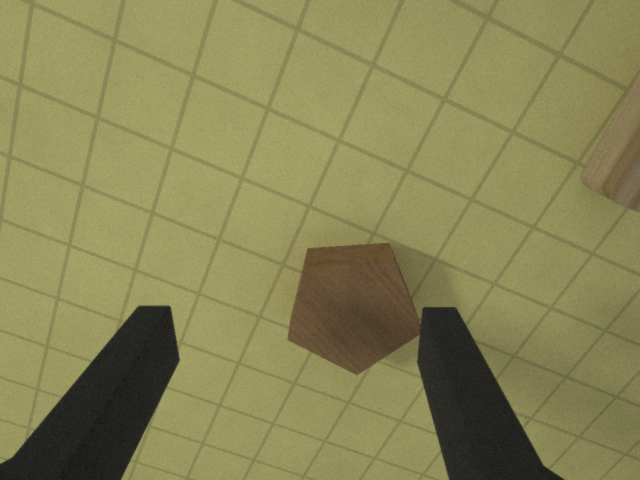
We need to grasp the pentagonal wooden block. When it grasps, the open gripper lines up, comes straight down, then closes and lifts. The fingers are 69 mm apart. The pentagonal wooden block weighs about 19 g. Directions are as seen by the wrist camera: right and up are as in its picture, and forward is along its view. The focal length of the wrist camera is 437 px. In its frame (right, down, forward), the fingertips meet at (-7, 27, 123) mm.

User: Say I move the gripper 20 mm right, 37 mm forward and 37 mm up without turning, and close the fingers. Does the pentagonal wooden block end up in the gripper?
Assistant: No.
